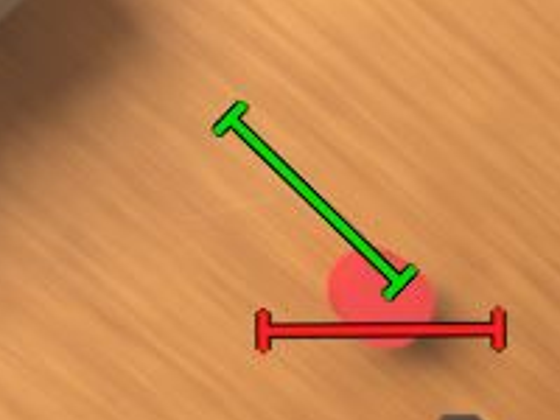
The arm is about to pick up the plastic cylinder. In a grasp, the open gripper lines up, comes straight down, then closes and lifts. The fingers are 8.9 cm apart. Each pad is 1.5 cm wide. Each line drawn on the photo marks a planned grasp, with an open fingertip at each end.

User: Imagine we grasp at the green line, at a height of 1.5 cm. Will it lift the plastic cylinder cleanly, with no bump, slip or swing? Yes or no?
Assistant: No
